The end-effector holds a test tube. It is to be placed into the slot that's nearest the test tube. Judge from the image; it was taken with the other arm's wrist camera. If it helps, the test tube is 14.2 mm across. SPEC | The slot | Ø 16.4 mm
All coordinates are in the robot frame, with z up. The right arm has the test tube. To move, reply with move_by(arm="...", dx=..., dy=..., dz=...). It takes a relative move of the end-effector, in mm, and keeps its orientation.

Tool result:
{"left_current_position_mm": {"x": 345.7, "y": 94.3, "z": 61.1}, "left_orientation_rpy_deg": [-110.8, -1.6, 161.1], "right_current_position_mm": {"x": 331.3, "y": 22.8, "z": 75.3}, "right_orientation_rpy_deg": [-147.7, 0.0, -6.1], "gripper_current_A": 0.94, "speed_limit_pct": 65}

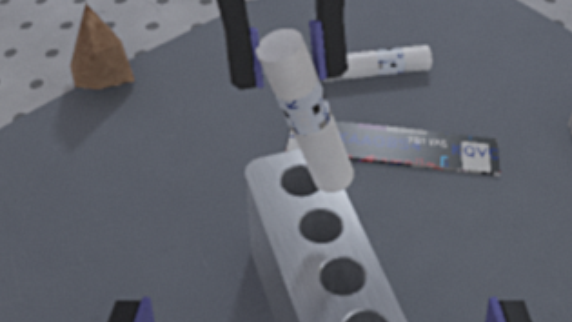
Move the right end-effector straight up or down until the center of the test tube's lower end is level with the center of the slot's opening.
move_by(arm="right", dx=0.0, dy=0.0, dz=-19.7)
